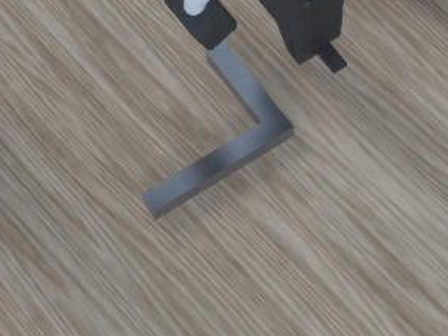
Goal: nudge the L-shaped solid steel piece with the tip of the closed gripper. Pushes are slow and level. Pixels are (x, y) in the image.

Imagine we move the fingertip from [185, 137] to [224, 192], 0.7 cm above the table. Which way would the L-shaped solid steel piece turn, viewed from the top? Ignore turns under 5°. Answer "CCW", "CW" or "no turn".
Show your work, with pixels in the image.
In the image, it goes mostly down.
The center of mass is at [228, 133].
The push's line passes left of the center of mass.
Pushing down, left of the center of mass, turns it counterclockwise.
Answer: CCW
